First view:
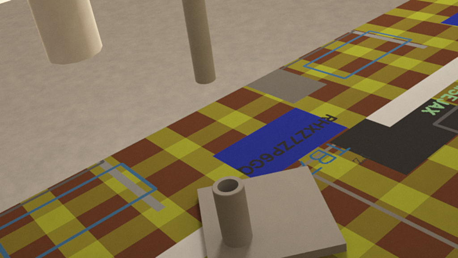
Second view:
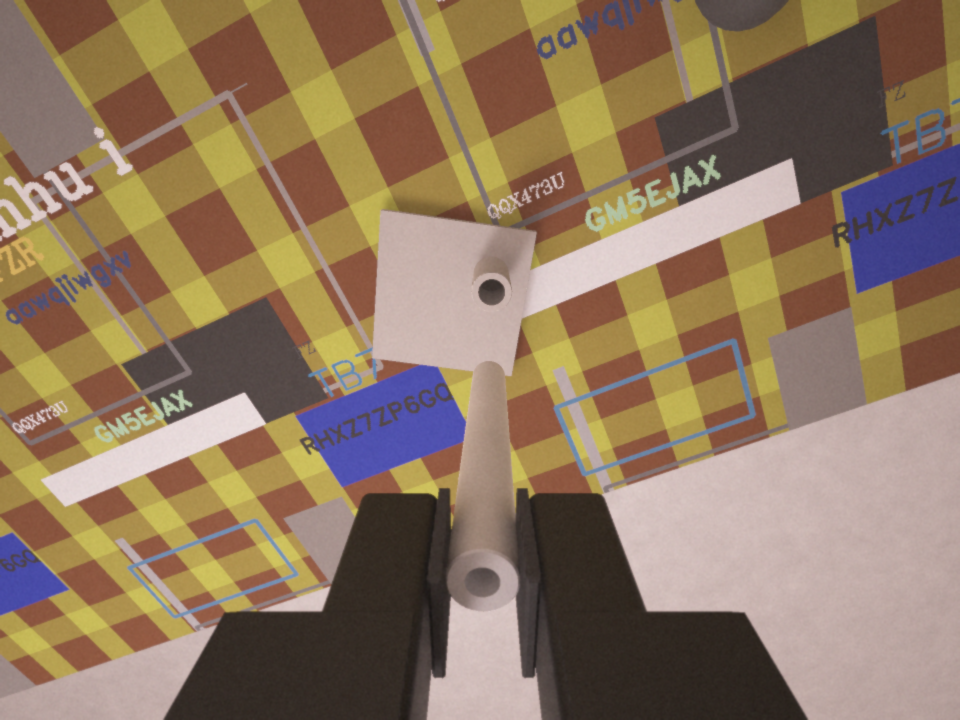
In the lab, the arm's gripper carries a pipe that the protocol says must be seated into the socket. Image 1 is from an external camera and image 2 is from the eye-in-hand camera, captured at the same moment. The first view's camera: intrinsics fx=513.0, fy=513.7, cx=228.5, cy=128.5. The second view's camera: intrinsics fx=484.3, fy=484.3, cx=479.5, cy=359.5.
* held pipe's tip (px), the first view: x=205, y=78
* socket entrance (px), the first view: x=227, y=185
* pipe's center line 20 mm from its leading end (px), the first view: x=200, y=45
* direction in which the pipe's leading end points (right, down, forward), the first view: [0.11, 0.80, 0.59]
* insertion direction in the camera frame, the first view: [0.15, 0.85, 0.50]
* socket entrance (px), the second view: x=491, y=292
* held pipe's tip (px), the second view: x=488, y=376
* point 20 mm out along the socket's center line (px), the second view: x=492, y=303
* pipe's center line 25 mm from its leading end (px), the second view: x=488, y=401
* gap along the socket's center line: 63 mm
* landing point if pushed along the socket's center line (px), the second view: x=488, y=322
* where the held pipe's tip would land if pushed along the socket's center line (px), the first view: x=223, y=171
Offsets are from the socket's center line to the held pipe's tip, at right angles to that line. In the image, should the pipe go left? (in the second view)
No
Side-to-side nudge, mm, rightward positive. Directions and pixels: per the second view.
2 mm
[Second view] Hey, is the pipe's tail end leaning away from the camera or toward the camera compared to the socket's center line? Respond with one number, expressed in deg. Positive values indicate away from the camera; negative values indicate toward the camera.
-6
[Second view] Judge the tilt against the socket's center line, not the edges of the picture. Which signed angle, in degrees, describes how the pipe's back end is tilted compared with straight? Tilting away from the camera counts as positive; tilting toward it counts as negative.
-6°
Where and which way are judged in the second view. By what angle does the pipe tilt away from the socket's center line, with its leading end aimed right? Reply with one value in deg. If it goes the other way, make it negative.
1
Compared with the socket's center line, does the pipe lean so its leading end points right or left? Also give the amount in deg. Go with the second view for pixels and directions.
1 degree right
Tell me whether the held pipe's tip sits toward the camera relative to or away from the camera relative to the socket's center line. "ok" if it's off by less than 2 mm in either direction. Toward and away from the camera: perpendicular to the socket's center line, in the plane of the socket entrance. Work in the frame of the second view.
away
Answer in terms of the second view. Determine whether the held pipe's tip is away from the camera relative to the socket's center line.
yes
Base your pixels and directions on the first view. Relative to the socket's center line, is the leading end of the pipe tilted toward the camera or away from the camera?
away
